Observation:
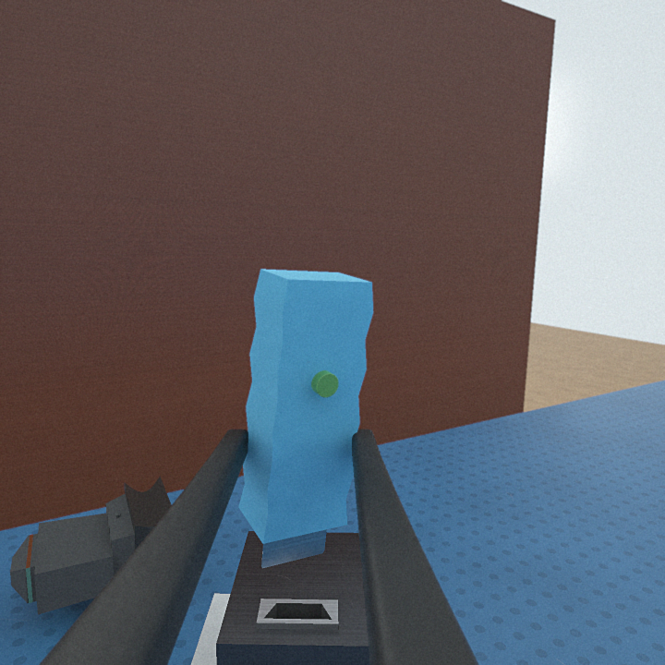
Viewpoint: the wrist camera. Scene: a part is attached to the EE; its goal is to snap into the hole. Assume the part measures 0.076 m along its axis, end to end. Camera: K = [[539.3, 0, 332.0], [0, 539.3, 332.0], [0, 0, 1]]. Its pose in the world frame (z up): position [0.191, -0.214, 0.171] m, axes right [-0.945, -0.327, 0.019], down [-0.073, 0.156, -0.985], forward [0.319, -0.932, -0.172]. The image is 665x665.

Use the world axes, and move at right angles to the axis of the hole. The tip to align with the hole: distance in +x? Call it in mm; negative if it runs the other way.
-1.5
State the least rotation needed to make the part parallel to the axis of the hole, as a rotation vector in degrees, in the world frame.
[1, 5, 0]
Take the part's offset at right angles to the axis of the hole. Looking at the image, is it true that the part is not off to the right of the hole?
Yes
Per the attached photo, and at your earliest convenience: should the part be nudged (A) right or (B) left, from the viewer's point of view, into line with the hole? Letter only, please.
A
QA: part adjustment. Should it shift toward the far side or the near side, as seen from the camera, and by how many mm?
Far side, 2.8 mm
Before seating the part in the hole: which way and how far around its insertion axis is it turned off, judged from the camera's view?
counterclockwise 29.3°
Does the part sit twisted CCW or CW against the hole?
It sits twisted 29.3° CCW.
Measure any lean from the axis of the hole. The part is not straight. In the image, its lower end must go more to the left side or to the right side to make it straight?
right
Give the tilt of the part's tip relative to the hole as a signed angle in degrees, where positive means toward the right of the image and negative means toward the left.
-4.7°
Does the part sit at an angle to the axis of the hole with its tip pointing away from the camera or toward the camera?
away
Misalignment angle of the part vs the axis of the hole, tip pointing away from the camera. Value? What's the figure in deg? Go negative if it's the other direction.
2.8
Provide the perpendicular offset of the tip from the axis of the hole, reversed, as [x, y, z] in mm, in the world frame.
[-1.5, -3.7, 0.0]
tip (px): (288, 554)
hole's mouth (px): (298, 610)
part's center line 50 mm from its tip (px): (305, 377)
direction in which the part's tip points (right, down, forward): [-0.10, 0.97, 0.21]
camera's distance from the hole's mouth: 17.1 cm
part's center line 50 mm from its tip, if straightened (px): (289, 374)
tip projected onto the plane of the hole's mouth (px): (288, 618)
